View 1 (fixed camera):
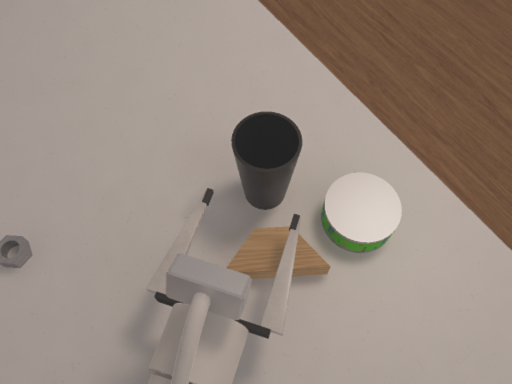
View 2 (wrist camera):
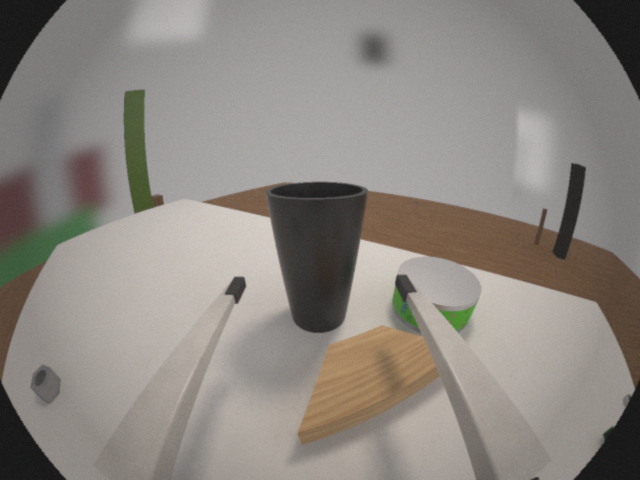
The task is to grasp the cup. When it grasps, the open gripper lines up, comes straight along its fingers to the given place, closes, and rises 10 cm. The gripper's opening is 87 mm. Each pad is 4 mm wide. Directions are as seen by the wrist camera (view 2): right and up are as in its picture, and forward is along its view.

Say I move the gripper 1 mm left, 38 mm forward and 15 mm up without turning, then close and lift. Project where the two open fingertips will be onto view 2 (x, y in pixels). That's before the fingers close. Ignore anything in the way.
(261, 252) and (377, 251)

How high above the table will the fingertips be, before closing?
68 mm

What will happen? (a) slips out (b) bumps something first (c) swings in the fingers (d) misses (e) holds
e

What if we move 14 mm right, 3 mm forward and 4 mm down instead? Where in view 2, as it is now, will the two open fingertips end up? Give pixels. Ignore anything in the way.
(269, 287) and (413, 283)

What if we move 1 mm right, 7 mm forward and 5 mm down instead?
(252, 288) and (392, 286)

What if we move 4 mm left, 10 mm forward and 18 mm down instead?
(246, 305) and (382, 304)

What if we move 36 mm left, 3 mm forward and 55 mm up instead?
(196, 192) and (332, 185)

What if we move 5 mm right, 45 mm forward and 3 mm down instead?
(270, 274) and (381, 272)

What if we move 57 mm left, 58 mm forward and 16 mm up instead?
(208, 249) and (303, 249)

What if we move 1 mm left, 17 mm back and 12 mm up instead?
(233, 264) and (406, 262)

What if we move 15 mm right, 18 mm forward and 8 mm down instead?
(277, 289) and (406, 285)
